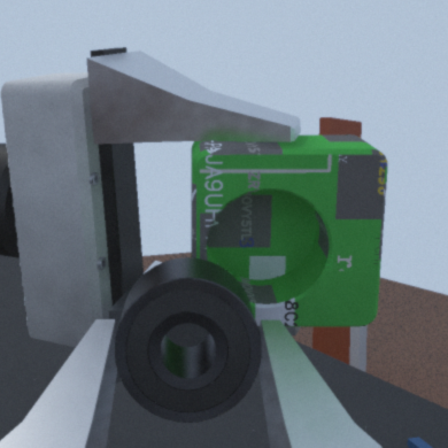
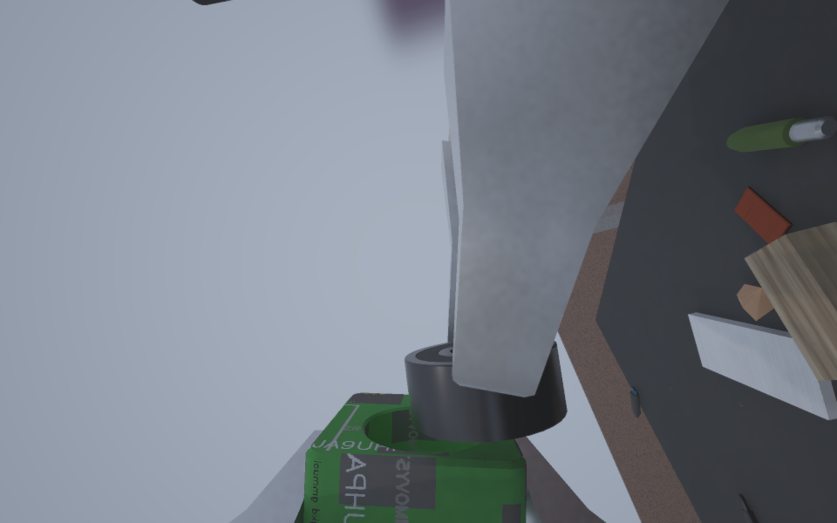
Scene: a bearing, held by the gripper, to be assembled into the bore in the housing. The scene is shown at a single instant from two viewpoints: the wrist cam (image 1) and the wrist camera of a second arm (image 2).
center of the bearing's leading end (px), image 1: (187, 322)
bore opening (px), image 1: (268, 249)
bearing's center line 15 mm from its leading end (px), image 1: (188, 347)
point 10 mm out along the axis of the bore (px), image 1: (273, 264)
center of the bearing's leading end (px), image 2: (486, 410)
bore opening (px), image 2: (425, 425)
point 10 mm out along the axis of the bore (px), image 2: (425, 395)
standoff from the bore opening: 14.0 mm
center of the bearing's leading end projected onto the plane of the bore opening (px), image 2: (486, 465)
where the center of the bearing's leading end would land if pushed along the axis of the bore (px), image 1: (187, 297)
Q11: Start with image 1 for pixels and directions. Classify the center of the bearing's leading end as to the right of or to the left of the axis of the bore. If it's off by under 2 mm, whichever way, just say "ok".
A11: left
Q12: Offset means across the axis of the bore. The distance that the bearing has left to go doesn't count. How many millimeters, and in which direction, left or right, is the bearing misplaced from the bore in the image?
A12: 29.0 mm, left
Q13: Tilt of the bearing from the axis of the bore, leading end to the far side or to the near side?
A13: far side
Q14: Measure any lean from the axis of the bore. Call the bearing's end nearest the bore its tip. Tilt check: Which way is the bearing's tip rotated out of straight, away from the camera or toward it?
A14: The tip is rotated 8° away from the camera.
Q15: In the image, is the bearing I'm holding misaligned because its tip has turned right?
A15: No
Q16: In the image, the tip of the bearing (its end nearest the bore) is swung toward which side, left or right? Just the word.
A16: left
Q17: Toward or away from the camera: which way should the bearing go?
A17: Toward the camera
